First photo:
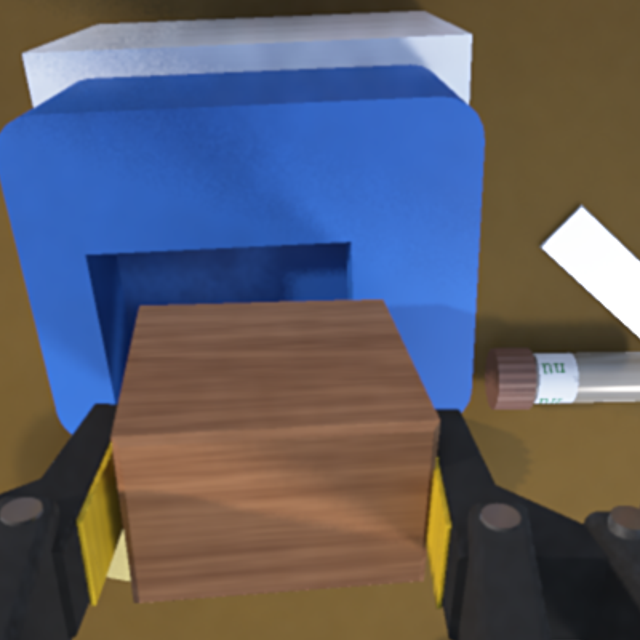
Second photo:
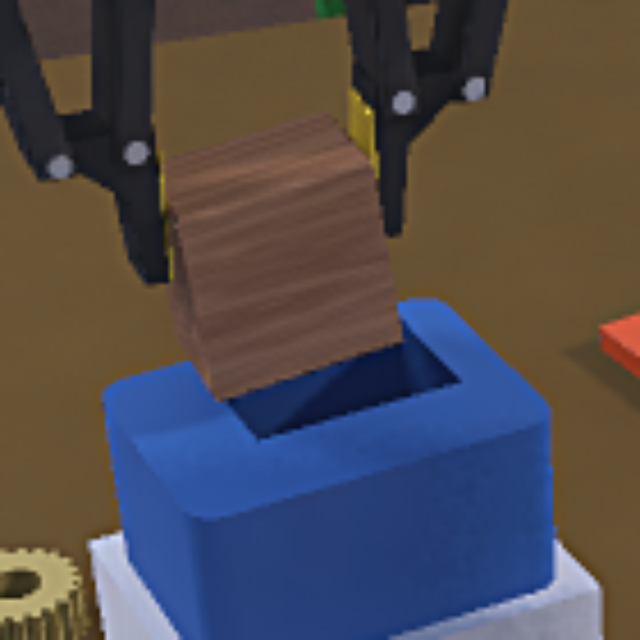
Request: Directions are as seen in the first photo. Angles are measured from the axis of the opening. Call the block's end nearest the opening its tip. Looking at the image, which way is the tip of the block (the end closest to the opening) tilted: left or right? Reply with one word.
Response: left

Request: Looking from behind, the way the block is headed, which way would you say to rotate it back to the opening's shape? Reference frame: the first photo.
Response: Counterclockwise.

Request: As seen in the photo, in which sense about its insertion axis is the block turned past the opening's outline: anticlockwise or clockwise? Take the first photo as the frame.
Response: clockwise

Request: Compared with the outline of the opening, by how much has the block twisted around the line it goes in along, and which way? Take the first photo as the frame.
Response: Clockwise, 3°.

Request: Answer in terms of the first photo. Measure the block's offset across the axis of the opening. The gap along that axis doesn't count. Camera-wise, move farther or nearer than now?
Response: Nearer

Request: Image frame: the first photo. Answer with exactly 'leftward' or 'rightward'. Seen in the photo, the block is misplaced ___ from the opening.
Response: rightward

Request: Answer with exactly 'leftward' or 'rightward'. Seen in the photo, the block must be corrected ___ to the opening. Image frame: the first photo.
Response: leftward
